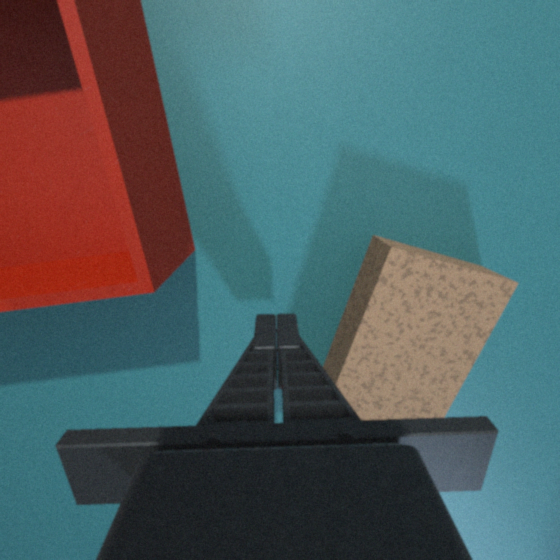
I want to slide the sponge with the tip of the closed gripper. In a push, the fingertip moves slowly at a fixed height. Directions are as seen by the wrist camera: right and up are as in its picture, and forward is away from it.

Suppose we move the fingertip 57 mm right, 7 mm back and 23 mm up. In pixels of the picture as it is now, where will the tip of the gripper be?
(400, 284)

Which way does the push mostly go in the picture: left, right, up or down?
right

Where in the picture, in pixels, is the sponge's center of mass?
(402, 342)

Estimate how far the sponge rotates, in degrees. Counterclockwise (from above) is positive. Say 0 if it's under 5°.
-28

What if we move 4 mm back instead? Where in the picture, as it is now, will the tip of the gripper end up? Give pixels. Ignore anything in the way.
(276, 334)

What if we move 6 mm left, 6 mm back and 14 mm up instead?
(262, 303)
